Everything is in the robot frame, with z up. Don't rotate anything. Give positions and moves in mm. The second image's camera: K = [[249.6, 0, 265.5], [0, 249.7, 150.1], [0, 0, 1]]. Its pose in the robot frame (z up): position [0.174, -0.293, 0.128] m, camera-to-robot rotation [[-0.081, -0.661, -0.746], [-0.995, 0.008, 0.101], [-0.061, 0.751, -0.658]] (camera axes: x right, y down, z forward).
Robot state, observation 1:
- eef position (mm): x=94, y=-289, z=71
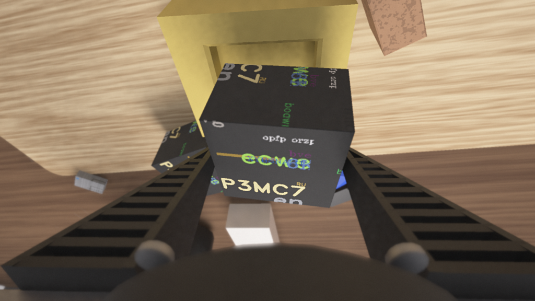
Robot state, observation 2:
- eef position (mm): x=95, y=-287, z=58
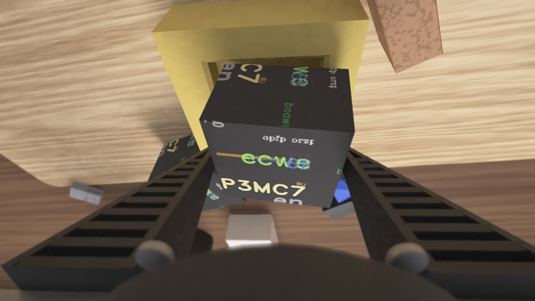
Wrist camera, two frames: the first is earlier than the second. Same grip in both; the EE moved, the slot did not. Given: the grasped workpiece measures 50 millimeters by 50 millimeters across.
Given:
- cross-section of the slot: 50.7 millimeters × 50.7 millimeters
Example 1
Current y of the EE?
-287
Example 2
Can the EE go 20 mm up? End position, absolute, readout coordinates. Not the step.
x=95, y=-287, z=78
